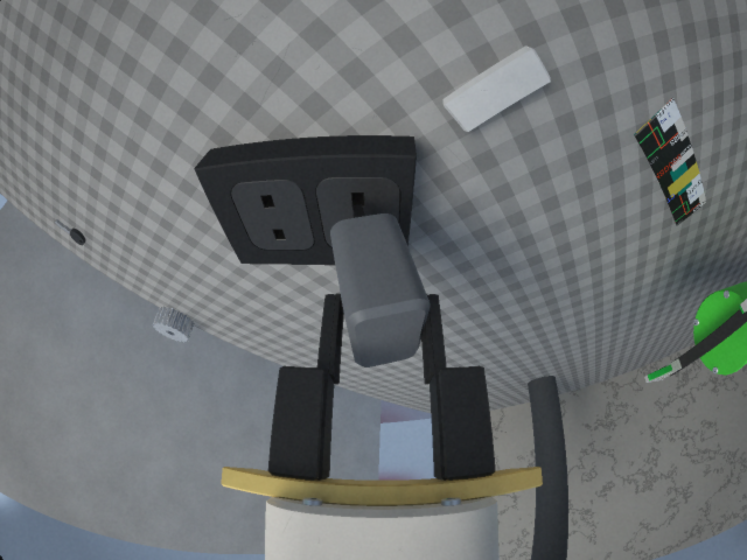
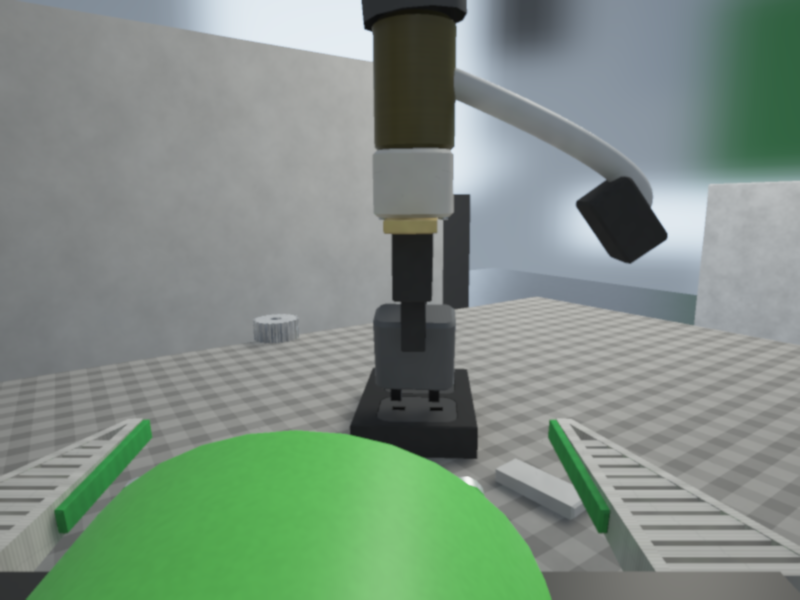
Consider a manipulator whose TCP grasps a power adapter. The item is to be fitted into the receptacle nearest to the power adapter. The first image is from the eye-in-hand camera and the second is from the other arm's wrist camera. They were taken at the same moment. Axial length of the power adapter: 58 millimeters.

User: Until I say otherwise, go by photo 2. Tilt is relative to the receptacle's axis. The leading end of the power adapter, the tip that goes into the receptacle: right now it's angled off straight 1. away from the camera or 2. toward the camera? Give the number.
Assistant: 1

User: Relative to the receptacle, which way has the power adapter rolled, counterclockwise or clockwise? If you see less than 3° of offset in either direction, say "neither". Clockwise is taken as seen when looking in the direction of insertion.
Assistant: neither
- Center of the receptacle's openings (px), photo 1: [359, 218]
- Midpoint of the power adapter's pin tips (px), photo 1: [358, 228]
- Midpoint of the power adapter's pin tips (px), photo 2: [415, 400]
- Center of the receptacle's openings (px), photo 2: [417, 408]
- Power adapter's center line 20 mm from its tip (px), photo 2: [414, 371]
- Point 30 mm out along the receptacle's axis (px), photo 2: [417, 359]
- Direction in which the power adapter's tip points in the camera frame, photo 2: [0.02, 0.90, 0.43]
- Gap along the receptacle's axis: 5.3 mm
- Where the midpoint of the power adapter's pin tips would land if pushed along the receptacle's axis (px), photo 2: [415, 408]
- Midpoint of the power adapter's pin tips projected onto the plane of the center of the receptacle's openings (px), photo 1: [359, 220]
